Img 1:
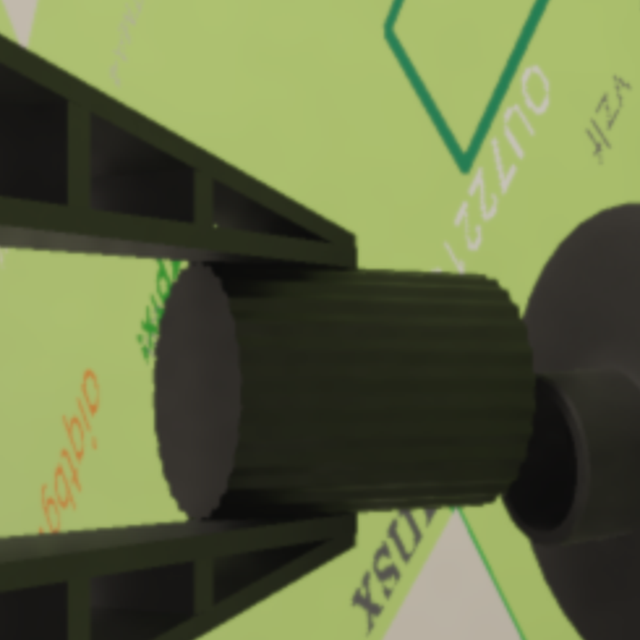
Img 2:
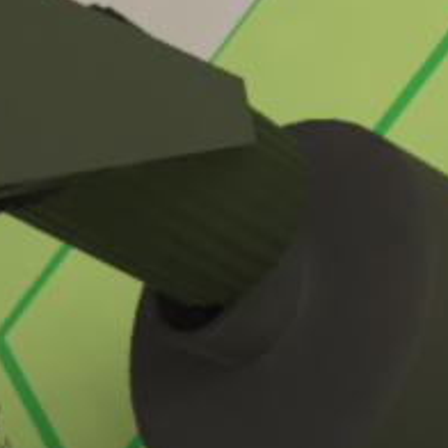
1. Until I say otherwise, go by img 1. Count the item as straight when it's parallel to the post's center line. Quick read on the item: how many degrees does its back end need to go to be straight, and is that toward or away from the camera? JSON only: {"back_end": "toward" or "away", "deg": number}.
{"back_end": "toward", "deg": 2}
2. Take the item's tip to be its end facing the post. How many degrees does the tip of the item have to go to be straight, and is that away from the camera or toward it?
2°, away from the camera
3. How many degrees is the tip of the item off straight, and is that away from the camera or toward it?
2°, toward the camera
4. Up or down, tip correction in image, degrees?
Up 5°
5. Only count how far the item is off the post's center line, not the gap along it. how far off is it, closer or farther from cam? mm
farther, 5.2 mm
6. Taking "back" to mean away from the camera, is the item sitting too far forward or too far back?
too far back
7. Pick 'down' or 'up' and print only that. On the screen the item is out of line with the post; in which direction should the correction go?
down
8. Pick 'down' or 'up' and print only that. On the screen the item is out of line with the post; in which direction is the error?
up
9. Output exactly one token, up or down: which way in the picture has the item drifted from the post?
up
